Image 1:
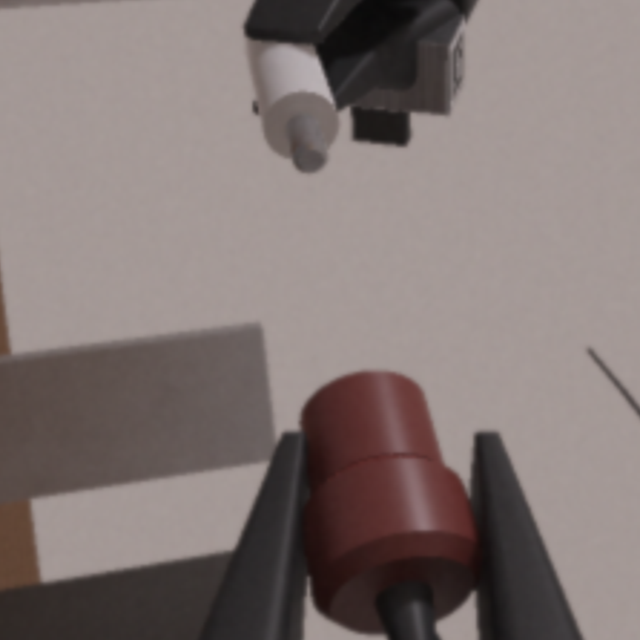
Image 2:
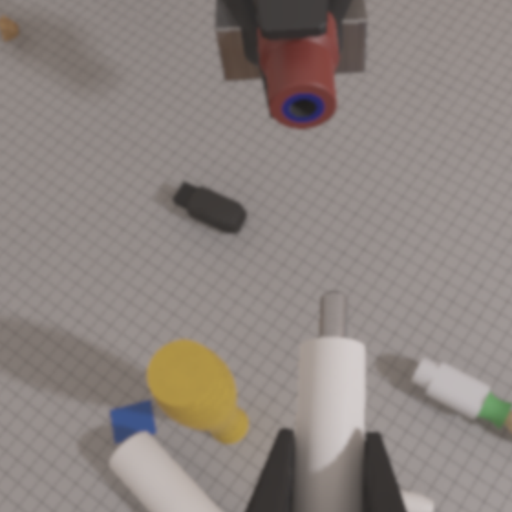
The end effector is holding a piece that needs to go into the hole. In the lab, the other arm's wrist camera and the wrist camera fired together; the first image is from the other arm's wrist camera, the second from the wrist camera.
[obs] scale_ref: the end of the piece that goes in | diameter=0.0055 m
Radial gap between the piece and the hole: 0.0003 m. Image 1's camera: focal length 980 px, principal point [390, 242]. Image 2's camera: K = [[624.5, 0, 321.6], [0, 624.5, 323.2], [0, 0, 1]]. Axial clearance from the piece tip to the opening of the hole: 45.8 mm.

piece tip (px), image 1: [311, 160]
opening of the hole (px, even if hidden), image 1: [362, 411]
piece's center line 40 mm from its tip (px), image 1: [280, 52]
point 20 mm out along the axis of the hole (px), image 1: [337, 294]
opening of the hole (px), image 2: [303, 108]
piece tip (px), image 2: [334, 294]
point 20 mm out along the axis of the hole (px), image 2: [309, 184]
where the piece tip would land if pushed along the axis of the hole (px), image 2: [317, 106]
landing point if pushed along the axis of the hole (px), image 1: [363, 394]
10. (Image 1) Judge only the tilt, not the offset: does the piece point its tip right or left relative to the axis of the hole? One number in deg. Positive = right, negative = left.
2
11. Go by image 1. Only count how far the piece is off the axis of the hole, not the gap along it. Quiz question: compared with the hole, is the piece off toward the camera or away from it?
Toward it
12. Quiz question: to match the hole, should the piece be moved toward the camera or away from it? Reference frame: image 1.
Away from it
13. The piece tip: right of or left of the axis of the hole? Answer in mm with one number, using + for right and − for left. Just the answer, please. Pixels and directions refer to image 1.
0.5
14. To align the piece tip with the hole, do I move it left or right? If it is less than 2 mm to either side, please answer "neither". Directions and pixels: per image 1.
neither
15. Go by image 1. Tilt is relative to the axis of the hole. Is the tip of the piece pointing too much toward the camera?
Yes
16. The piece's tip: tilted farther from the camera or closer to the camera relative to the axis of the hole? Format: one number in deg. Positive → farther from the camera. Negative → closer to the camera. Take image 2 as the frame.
-1
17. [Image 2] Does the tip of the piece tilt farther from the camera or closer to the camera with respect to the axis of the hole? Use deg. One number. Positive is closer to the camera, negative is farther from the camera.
1
